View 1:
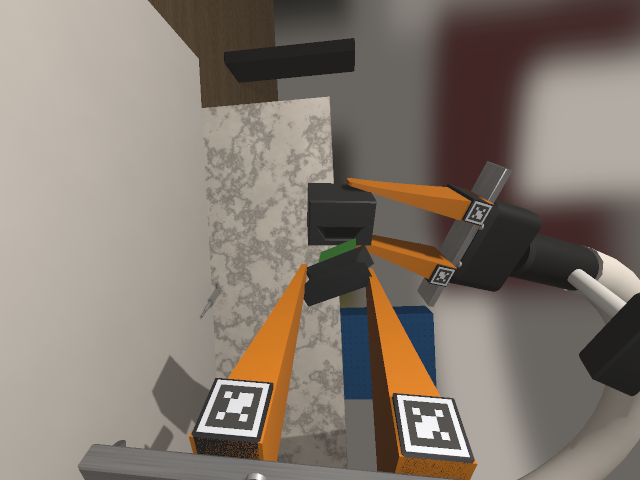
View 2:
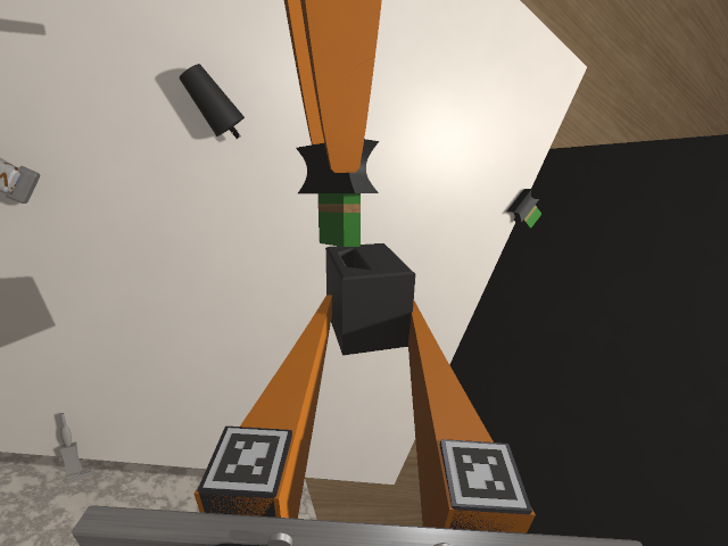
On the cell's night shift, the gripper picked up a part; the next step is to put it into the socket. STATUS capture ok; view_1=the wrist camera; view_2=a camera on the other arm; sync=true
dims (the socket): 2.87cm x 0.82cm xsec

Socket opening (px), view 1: (340, 233)
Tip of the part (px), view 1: (340, 248)
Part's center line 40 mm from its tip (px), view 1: (335, 283)
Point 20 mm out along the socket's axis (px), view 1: (343, 248)
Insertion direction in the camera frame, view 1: [-0.06, -0.46, 0.89]
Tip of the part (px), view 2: (336, 244)
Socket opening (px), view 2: (352, 258)
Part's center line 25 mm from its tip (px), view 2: (335, 186)
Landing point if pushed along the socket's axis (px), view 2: (336, 259)
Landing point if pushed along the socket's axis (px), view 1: (339, 243)
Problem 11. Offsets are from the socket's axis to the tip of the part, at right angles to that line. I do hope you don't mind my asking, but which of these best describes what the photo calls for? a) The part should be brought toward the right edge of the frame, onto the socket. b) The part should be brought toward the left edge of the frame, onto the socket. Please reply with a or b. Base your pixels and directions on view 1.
a
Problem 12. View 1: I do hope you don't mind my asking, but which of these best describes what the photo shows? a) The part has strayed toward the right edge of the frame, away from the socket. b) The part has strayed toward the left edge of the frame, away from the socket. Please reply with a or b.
b
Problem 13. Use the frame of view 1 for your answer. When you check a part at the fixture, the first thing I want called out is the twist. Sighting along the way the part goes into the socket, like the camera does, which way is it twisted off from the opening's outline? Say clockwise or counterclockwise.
counterclockwise
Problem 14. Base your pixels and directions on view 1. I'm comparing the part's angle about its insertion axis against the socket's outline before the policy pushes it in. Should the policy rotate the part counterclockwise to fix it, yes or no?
No.
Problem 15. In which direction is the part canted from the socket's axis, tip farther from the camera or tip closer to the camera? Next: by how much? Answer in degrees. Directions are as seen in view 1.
Farther, 4°
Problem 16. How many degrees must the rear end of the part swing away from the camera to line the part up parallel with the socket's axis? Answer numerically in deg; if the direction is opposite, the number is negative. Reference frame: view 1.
4
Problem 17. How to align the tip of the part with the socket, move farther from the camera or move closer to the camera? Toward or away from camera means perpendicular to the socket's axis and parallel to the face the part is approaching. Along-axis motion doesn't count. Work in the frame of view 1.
Closer
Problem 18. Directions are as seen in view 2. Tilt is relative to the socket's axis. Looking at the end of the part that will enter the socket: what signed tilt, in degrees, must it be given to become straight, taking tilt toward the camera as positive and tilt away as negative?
-10°
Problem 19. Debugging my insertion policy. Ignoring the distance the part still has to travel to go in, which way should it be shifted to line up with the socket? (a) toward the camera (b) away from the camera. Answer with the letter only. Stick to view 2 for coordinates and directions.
b
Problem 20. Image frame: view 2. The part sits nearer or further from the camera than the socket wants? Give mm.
Nearer, 1.3 mm.
